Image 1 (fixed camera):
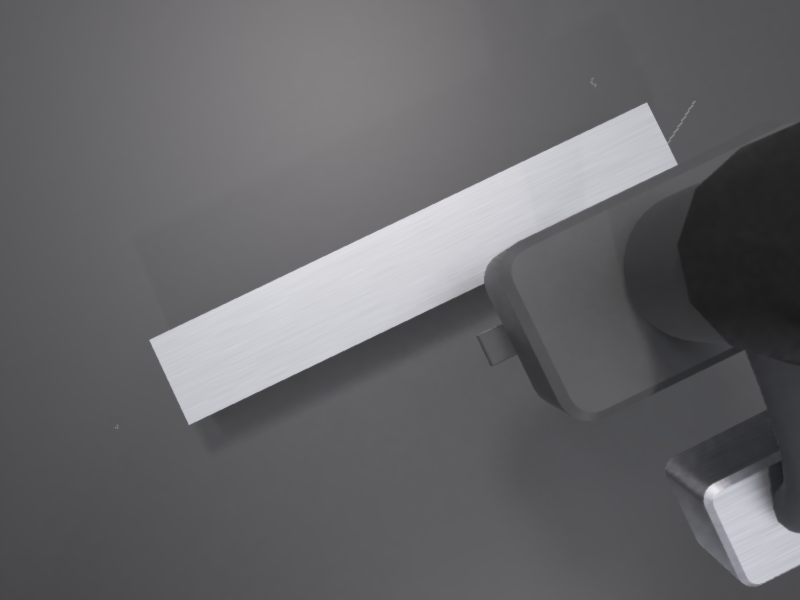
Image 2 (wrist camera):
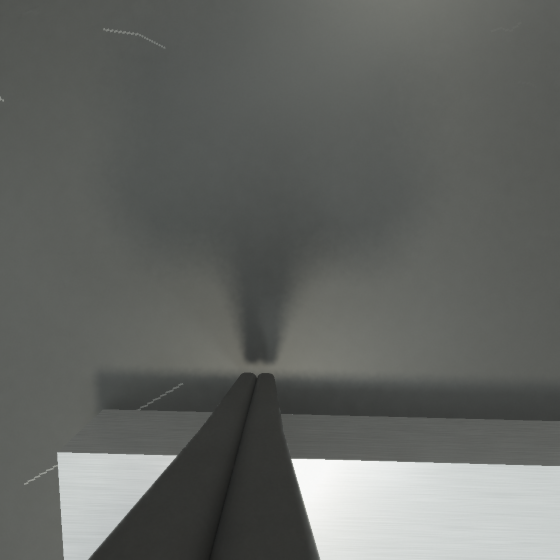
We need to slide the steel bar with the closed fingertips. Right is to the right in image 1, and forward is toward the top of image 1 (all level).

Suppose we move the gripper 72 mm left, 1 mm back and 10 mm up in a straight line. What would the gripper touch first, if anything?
The steel bar
